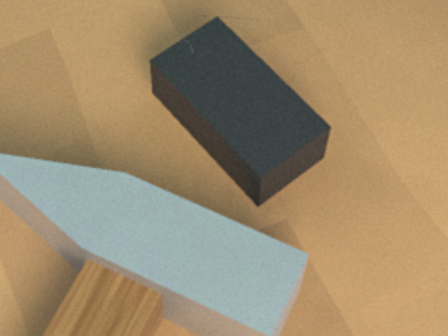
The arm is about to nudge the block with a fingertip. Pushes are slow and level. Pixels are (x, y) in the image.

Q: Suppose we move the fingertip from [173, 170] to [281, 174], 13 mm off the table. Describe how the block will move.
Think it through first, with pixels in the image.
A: In the image, it goes mostly right.
The center of mass is at [237, 109].
The push's line passes below the center of mass.
Pushing right, below the center of mass, turns it counterclockwise.
Answer: It slides, and turns counterclockwise by about 15° (seen from above).
